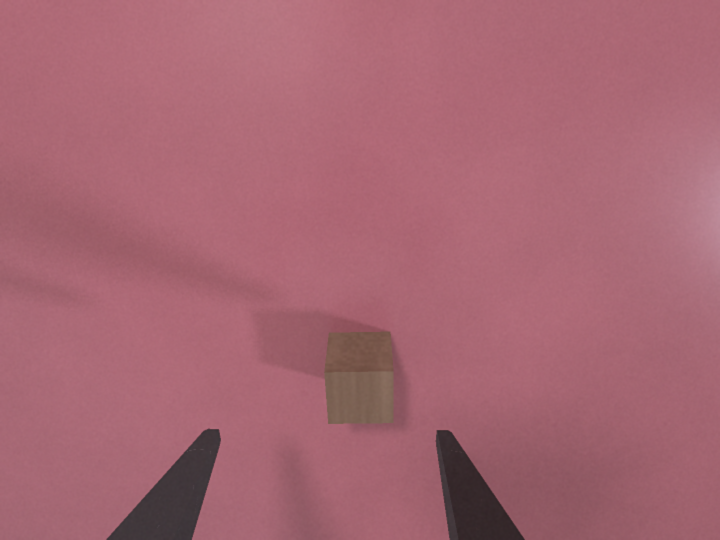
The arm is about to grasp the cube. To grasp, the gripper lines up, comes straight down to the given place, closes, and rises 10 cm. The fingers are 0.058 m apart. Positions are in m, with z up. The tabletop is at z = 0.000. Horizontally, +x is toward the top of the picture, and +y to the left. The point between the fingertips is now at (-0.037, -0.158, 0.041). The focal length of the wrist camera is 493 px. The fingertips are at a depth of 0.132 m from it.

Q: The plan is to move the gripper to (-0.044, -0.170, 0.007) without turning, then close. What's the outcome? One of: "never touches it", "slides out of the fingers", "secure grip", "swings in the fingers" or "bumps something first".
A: secure grip

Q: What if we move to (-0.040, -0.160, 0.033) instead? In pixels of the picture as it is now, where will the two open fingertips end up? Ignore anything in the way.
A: (232, 418) and (435, 419)

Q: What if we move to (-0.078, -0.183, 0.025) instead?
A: (320, 488) and (494, 489)

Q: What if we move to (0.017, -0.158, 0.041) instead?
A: (187, 252) and (453, 252)
